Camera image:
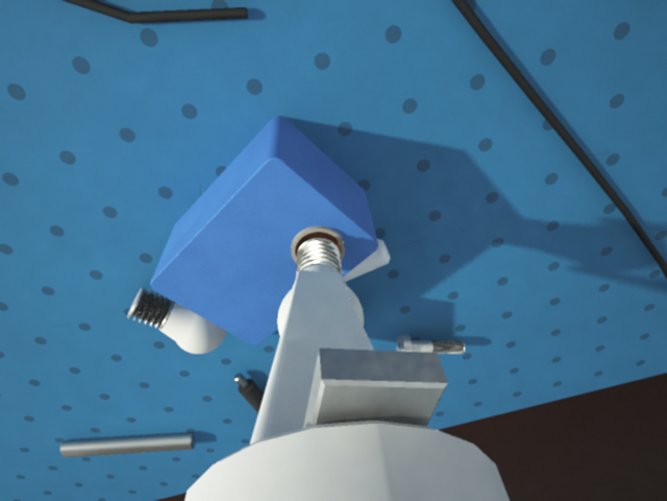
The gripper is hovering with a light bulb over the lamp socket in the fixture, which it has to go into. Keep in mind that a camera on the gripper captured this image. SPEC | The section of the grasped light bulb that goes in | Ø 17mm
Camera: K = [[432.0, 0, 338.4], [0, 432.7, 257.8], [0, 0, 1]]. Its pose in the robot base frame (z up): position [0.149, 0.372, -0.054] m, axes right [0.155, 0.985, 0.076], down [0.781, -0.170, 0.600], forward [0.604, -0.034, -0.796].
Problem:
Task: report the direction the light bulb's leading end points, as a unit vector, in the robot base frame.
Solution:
[0.00, 0.02, -1.00]

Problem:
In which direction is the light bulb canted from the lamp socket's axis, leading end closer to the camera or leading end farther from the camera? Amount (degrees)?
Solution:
0 degrees

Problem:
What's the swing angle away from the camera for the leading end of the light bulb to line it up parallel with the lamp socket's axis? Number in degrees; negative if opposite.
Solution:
0

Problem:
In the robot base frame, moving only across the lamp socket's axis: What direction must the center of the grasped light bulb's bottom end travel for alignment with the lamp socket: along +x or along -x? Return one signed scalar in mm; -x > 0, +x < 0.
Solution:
0.3

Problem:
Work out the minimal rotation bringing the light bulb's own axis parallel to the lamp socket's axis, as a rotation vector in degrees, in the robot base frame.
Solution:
[-1, 0, 0]

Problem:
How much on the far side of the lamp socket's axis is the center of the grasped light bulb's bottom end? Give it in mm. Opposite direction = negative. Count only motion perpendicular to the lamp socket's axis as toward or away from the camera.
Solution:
0.3

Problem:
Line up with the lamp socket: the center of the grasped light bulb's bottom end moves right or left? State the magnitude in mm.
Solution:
0.0 mm

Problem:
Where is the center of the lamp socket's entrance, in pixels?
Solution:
[318, 251]

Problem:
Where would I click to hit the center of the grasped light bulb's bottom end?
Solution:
[318, 254]

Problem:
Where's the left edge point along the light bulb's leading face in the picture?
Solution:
[298, 256]

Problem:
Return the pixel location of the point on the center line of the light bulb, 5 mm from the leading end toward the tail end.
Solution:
[318, 262]

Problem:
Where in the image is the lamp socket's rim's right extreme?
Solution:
[341, 249]

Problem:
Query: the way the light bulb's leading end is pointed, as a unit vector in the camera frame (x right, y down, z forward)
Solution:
[-0.06, -0.61, 0.79]

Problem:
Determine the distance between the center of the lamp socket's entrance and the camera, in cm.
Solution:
16.7 cm

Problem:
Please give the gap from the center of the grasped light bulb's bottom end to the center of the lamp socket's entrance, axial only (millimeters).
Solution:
2.0

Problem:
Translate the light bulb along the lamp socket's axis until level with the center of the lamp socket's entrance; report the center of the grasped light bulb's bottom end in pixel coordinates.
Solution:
[318, 251]

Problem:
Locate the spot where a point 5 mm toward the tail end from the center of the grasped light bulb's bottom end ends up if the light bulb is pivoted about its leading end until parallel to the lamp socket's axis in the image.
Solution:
[318, 262]
